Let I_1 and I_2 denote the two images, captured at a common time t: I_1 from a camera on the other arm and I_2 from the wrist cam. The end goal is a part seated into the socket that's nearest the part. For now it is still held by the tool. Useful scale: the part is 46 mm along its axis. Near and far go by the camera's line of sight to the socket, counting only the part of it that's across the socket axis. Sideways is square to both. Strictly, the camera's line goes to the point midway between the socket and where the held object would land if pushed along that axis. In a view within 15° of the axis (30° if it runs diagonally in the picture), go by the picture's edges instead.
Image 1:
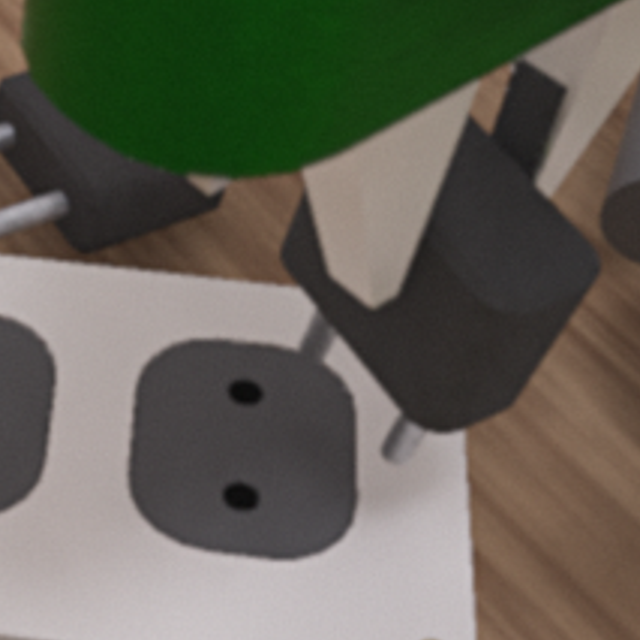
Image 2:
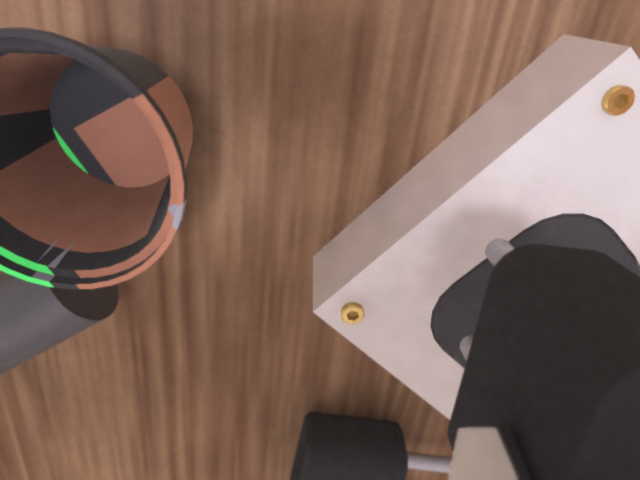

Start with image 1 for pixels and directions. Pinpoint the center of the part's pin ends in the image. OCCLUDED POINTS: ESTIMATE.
[353, 401]
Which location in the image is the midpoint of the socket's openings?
[243, 443]
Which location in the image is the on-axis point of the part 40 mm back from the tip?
[451, 215]
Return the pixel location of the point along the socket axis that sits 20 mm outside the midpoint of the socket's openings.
[266, 349]
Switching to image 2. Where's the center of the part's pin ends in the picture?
[483, 298]
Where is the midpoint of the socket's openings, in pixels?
[534, 305]
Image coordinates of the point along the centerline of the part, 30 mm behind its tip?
[565, 416]
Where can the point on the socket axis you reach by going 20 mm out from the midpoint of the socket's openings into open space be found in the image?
[585, 380]
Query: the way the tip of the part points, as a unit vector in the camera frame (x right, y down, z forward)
[-0.01, -0.36, 0.93]
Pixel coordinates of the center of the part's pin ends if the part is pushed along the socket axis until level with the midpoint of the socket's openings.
[472, 278]
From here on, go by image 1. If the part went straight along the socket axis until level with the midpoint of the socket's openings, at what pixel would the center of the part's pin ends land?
[343, 430]
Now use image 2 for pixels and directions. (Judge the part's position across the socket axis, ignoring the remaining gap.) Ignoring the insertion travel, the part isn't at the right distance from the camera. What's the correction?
Move it farther from the camera.
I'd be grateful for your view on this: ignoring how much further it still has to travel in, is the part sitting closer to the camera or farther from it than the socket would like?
closer
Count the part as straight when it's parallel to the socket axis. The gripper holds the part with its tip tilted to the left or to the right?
The tip is tilted to the left.
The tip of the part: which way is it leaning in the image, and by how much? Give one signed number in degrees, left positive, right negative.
3.8°
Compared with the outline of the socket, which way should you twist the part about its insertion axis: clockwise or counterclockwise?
Twist it clockwise.
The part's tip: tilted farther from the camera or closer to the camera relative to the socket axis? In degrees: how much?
Farther, 6.1°
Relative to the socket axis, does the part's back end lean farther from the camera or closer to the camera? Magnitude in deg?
Closer, 6.1°
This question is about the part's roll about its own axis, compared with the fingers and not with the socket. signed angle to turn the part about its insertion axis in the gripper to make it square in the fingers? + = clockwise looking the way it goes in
-7.1°
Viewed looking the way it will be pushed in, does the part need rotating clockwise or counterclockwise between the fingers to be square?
counterclockwise
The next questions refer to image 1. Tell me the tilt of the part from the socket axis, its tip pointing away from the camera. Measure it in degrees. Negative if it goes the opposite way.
3.7
